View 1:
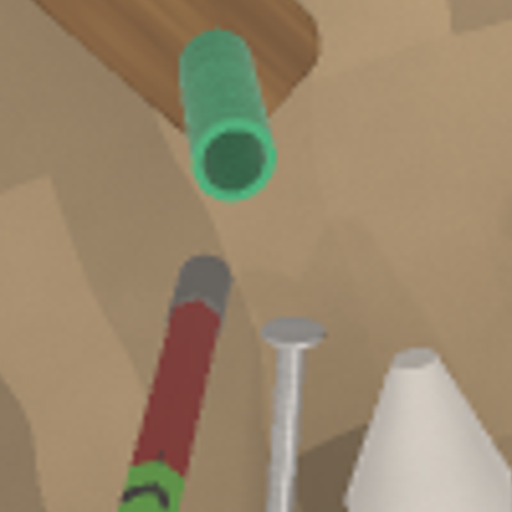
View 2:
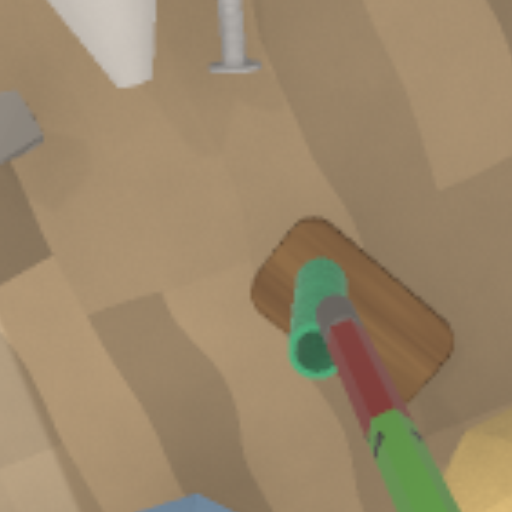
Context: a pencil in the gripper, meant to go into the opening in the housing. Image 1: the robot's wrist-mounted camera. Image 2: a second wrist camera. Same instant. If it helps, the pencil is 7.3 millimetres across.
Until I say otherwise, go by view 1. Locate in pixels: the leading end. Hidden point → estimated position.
(205, 276)
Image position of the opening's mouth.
(234, 161)
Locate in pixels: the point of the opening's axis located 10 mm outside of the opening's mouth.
(239, 187)
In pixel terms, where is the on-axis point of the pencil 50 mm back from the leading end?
(159, 463)
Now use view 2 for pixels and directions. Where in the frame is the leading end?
(334, 312)
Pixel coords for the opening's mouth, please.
(316, 351)
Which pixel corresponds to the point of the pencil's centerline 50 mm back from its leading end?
(384, 418)
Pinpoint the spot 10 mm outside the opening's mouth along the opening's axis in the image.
(315, 370)
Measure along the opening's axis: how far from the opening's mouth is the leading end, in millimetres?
12 mm
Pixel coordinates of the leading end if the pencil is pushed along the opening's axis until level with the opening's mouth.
(334, 291)
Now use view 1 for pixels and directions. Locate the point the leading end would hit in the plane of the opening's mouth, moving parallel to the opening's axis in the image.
(200, 243)
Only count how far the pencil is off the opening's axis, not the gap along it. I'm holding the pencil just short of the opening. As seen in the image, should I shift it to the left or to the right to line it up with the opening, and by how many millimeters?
To the right, 6 mm
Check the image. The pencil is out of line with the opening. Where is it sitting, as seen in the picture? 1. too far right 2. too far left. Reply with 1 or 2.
2
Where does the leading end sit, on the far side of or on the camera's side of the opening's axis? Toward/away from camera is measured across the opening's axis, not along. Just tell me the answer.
Far side
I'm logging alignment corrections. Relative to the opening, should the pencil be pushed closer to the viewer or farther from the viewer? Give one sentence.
It should be pushed closer to the viewer.
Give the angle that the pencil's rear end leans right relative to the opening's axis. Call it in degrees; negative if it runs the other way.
-9
